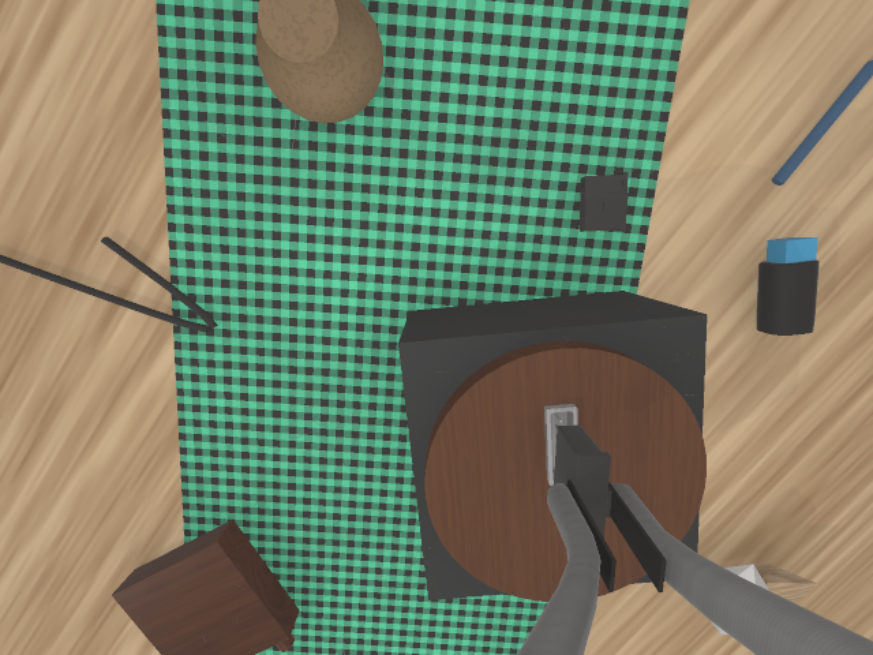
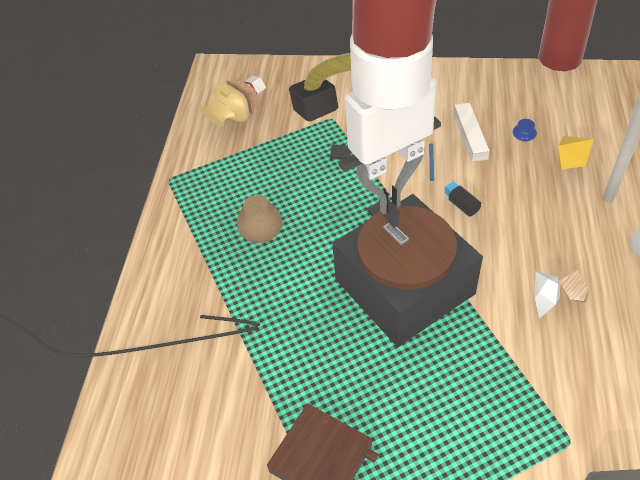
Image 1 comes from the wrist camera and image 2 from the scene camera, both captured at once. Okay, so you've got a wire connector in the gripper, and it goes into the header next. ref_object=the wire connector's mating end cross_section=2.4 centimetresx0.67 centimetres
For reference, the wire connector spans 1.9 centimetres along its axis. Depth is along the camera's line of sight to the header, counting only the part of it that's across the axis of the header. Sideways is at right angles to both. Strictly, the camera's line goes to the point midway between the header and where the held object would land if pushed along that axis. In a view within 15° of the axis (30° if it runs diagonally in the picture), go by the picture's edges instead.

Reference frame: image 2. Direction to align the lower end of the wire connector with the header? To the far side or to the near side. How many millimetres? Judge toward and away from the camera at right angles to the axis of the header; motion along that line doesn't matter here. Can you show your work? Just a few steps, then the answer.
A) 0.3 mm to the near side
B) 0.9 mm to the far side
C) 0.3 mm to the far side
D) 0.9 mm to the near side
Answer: Image 2: leading end at [389, 218], header at [396, 232]
Image 1: leading end at [566, 465], header at [563, 447]
Let g be the gap along the axis, d the offset away from image 2's camera, and s the offset to the right in image 2
s ≈ -6.7 mm
In image 2 it looks 12.6 mm out along the axis: 0.63 g + 0.78 d + 0.01 s = 12.6
In image 1 it looks 4.5 mm out along the axis: 0.53 g - 0.34 d + 0.78 s = 4.5
Solving: g = 19.0 mm, d = 0.9 mm
Answer: D
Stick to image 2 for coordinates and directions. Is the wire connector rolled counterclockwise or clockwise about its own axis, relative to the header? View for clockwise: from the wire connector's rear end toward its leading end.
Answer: Clockwise
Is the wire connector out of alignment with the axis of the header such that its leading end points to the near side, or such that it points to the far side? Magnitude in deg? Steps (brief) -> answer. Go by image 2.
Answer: If it were straight, the wire connector would be seen about 40° from end-on
It's seen about 41° from end-on
Its rear end leans 41 - 40 = 1° to the far side, so its leading end points to the near side
Answer: Near side, 1 deg
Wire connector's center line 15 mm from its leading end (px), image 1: [585, 496]
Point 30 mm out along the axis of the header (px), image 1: [597, 504]
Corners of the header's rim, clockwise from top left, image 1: [550, 413], [573, 410], [575, 480], [553, 481]
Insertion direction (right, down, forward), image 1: [0.00, -0.21, 0.98]
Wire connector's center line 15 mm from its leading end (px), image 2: [389, 208]
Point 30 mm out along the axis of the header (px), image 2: [396, 212]
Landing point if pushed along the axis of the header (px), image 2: [389, 231]
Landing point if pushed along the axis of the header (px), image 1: [548, 434]
